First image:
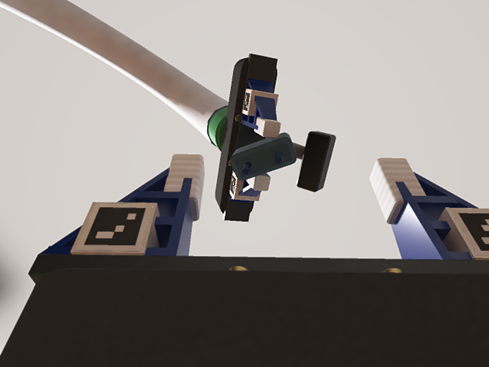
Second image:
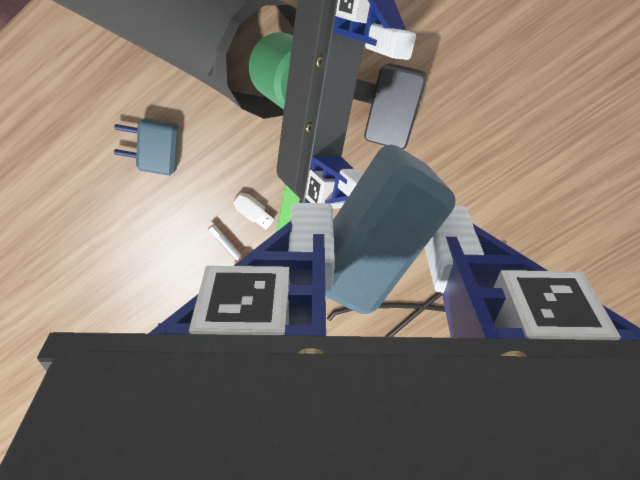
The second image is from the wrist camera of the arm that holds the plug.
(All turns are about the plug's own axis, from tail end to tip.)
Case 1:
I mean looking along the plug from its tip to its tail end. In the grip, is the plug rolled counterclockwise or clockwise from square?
counterclockwise
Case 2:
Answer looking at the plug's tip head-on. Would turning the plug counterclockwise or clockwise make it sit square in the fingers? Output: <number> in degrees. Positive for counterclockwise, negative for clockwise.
-30
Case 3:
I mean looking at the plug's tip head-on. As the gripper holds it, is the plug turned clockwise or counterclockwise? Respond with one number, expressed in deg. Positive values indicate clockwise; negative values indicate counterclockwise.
-30
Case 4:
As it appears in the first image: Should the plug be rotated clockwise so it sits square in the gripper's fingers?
yes
